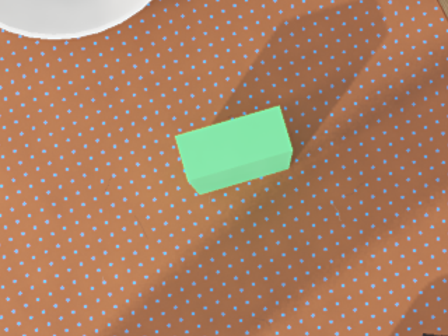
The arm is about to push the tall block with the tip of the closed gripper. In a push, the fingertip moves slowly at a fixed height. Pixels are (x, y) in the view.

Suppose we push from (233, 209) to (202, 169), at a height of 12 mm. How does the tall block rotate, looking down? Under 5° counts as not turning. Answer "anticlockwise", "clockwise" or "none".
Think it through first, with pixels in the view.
In the view, it goes mostly up.
The center of mass is at (236, 153). Projected to the push's height, it's at (238, 160).
The push's line passes left of the center of mass.
Pushing up, left of the center of mass, turns it clockwise.
Answer: clockwise
